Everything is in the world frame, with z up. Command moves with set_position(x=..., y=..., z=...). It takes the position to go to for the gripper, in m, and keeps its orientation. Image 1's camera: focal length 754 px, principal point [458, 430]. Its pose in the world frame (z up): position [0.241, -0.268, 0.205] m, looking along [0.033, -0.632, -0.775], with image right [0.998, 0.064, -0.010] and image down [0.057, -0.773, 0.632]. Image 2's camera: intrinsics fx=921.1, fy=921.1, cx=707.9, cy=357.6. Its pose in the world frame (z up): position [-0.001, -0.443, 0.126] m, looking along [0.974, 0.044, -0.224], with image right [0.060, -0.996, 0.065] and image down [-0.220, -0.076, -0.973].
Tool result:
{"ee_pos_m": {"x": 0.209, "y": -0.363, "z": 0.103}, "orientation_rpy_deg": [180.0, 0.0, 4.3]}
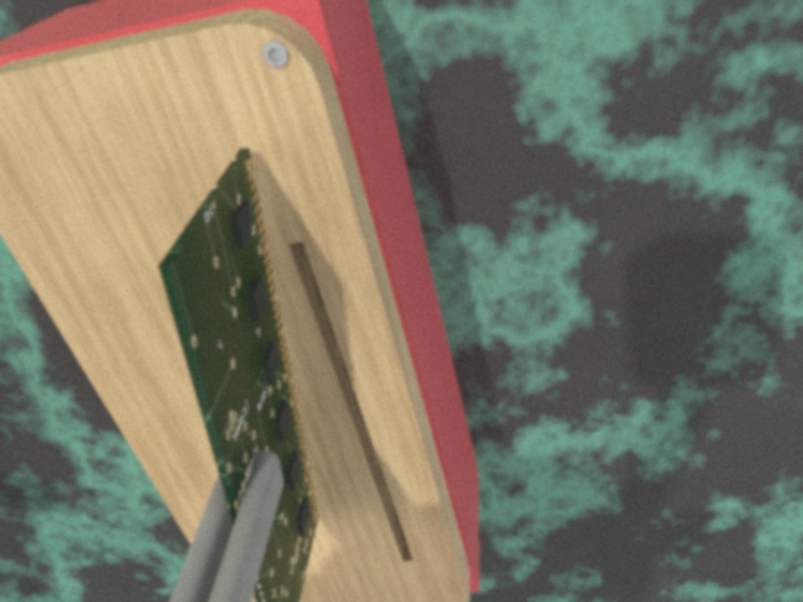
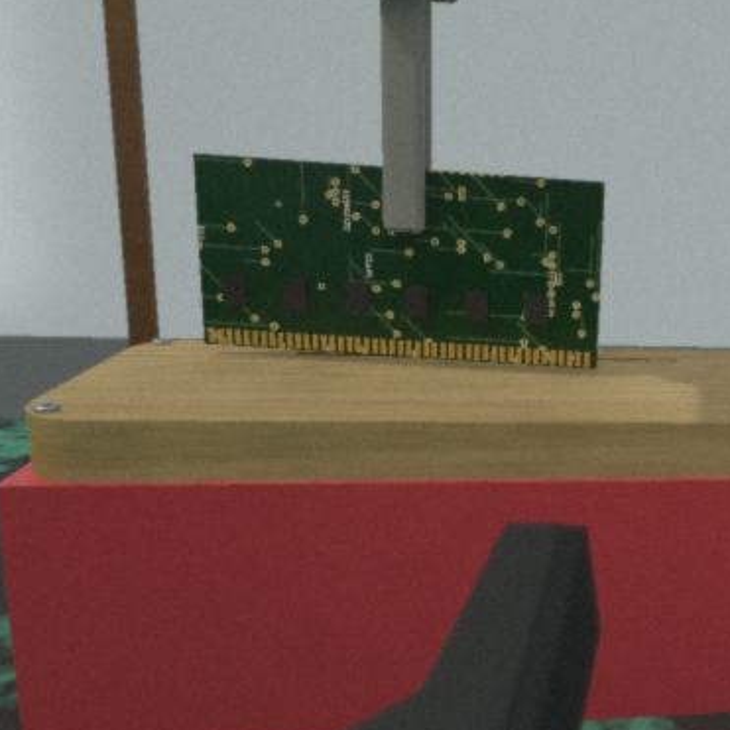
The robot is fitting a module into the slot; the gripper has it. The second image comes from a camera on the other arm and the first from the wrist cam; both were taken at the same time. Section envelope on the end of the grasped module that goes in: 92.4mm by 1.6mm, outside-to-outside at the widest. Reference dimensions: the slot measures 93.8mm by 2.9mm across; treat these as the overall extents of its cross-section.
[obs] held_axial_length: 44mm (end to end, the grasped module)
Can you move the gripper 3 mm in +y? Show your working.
Now at {"x": 0.209, "y": -0.363, "z": 0.103}
Move by {"x": 0.000, "y": 0.003, "z": 0.000}
x: 0.209 + 0.000 = 0.209
y: -0.363 + 0.003 = -0.360
z: 0.103 + 0.000 = 0.103
Answer: set_position(x=0.209, y=-0.360, z=0.103)
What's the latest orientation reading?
[180.0, 0.0, 4.3]
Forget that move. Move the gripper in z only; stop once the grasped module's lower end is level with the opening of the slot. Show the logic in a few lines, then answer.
Now at {"x": 0.209, "y": -0.363, "z": 0.103}
Move by {"x": 0.000, "y": 0.000, "z": -0.002}
x: 0.209 + 0.000 = 0.209
y: -0.363 + 0.000 = -0.363
z: 0.103 - 0.002 = 0.101
Answer: set_position(x=0.209, y=-0.363, z=0.101)
